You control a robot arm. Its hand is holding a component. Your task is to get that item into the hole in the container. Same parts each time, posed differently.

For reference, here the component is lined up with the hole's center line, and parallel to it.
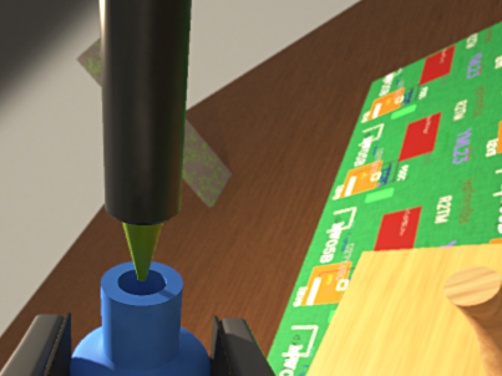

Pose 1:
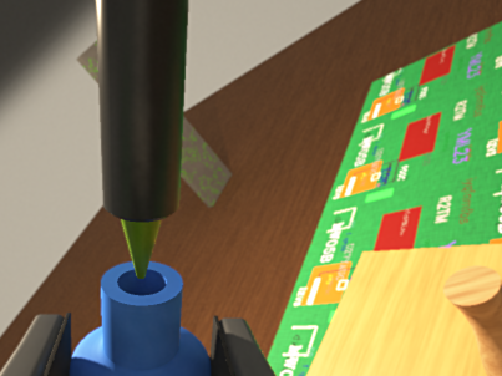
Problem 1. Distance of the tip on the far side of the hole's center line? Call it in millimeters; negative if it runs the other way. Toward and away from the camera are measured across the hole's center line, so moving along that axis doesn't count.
0
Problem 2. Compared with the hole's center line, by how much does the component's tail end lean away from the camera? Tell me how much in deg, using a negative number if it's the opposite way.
0
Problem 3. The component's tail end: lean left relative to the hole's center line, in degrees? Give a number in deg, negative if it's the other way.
0
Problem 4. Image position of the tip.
(141, 276)

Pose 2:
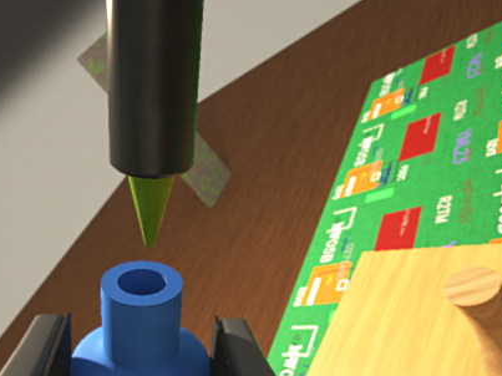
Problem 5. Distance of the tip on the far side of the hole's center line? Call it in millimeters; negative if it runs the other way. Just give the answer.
-4
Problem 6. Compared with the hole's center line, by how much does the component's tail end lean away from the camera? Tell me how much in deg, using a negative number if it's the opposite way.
0
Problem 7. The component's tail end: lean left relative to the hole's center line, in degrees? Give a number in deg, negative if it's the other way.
0
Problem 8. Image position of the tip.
(149, 244)

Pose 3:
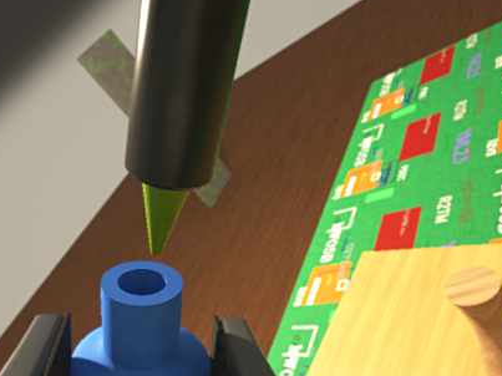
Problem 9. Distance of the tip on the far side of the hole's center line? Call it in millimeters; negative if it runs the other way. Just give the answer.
-9
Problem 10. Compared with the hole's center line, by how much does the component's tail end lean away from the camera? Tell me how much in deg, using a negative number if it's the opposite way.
-4
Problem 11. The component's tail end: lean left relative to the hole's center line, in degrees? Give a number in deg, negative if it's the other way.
-6
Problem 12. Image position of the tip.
(155, 252)

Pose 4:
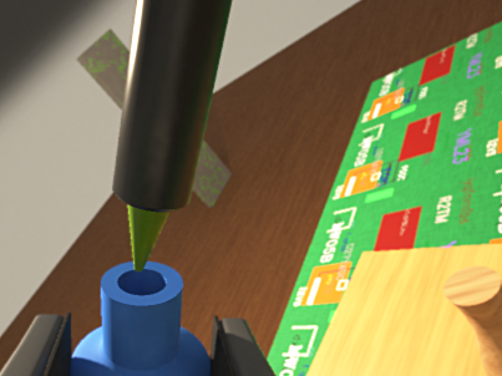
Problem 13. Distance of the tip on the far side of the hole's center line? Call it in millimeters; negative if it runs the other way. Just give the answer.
-3
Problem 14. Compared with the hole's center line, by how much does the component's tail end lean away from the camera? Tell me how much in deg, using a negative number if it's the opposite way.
1
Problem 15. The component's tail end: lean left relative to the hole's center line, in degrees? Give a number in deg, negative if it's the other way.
-8
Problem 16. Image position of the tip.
(138, 269)

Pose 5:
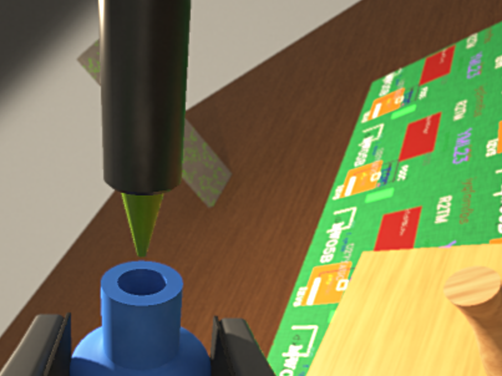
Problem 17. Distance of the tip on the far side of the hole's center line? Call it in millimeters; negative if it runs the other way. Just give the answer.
0
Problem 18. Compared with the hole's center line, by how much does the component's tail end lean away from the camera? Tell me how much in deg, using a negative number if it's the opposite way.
0
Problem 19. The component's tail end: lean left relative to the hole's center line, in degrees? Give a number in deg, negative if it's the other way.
0
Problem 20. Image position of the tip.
(141, 254)

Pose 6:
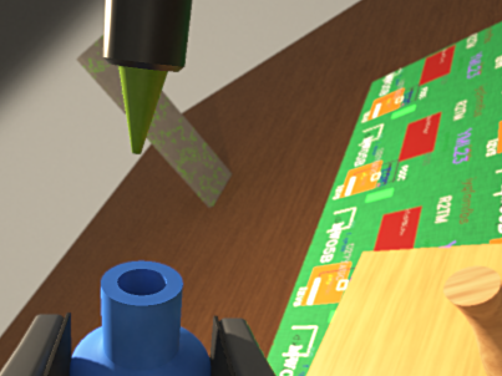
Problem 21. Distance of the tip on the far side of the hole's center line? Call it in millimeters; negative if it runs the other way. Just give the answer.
4
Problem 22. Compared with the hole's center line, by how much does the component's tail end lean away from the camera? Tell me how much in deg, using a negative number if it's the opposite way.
4
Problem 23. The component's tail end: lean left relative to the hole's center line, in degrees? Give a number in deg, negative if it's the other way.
-4
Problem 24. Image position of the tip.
(136, 153)

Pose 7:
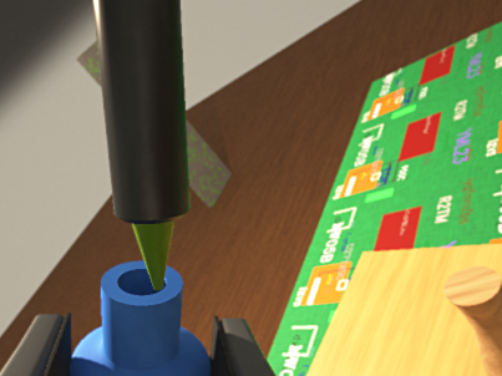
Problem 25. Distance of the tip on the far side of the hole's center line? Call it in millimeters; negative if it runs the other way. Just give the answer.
-4
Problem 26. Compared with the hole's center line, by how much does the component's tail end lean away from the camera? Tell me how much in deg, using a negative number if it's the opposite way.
9
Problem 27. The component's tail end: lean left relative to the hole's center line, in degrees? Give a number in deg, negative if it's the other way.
5
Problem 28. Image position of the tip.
(158, 288)
